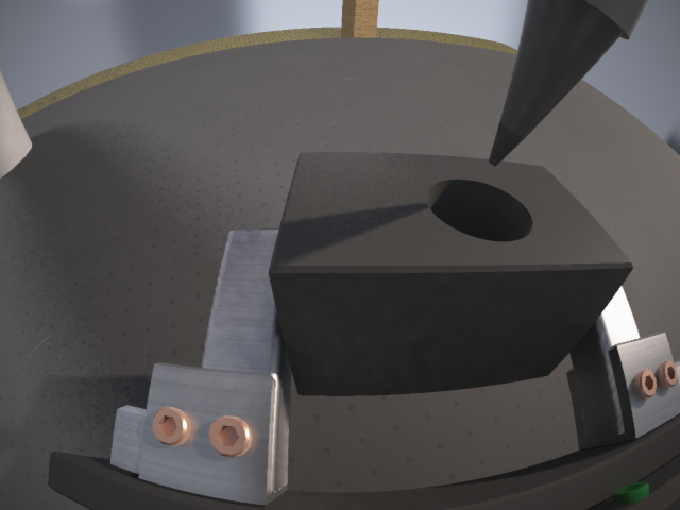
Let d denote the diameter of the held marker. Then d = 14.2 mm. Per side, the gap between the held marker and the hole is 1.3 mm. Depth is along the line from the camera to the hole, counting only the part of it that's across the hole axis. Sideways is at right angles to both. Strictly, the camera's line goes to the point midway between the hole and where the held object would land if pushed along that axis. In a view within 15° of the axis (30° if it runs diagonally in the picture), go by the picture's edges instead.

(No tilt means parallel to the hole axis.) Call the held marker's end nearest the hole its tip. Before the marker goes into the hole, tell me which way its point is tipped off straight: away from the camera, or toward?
Away
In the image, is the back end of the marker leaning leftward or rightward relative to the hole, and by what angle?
Rightward, 16°
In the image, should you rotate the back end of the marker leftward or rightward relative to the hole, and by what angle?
Leftward, 16°
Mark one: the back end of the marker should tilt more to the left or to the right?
left
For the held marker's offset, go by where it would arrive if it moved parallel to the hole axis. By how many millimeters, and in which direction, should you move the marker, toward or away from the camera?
2.3 mm toward the camera
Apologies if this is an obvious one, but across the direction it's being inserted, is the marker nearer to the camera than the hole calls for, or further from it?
further
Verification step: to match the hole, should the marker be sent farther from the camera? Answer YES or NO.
NO
